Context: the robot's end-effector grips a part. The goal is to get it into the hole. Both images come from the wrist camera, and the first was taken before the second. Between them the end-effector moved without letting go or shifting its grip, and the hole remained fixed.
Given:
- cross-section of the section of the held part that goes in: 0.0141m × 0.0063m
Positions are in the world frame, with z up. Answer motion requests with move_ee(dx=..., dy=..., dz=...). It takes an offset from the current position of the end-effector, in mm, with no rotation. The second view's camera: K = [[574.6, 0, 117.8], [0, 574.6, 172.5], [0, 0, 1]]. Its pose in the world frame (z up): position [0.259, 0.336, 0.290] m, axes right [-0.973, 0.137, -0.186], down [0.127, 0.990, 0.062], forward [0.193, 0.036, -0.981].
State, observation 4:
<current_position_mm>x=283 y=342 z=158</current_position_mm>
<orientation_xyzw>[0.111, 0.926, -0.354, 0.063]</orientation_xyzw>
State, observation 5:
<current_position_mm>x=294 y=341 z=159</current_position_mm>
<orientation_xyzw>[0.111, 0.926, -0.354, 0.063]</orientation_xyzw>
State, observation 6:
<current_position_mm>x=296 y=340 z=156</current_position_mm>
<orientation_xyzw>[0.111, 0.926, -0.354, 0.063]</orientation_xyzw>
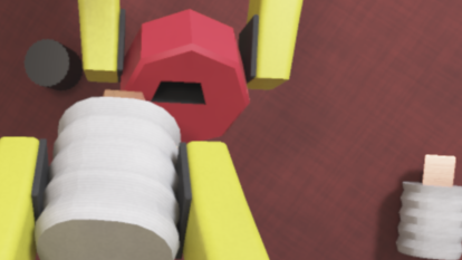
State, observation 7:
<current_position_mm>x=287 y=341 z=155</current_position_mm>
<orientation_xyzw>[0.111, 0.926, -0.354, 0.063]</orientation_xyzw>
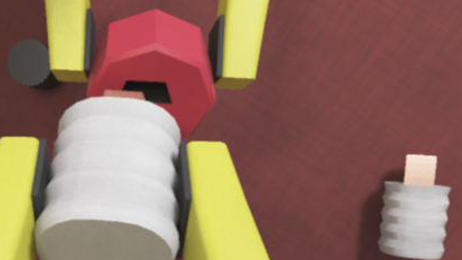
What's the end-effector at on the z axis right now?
155
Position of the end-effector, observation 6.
x=296 y=340 z=156
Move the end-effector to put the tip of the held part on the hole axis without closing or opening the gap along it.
move_ee(dx=-6, dy=1, dz=-1)
